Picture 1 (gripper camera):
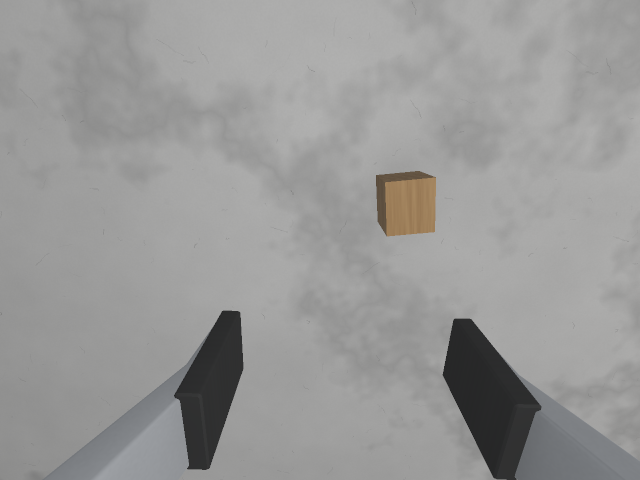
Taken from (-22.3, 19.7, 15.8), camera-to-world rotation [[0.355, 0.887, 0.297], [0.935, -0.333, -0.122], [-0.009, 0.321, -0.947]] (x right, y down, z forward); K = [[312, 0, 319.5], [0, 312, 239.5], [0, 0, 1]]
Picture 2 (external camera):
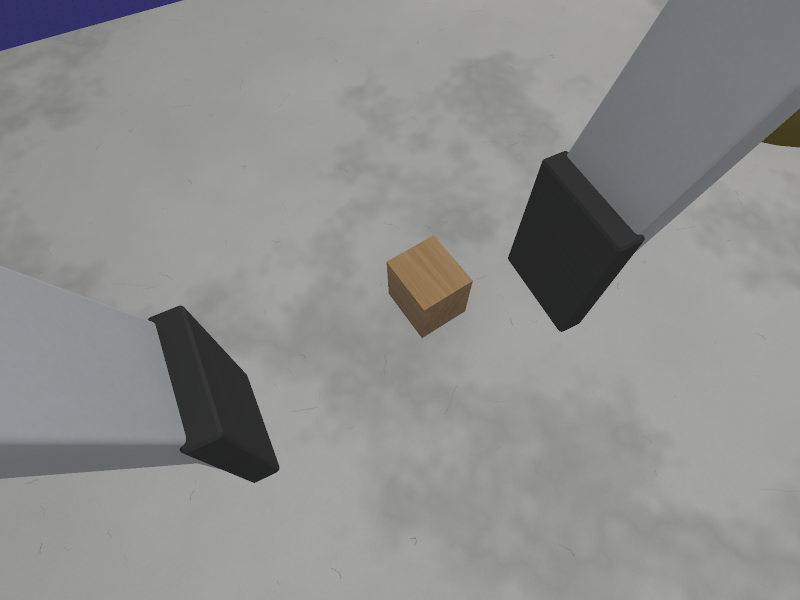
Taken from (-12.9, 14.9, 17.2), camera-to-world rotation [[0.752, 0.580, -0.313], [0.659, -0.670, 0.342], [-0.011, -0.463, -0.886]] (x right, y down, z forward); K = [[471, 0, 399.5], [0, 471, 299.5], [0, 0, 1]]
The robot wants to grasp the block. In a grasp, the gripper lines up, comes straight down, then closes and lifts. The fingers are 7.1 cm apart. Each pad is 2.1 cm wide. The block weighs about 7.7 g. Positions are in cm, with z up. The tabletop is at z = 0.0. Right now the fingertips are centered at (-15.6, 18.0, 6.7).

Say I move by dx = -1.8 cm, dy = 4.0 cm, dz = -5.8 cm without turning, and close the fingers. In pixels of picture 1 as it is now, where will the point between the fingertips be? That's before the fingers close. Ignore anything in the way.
(402, 216)

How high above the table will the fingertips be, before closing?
1.0 cm

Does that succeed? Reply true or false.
true
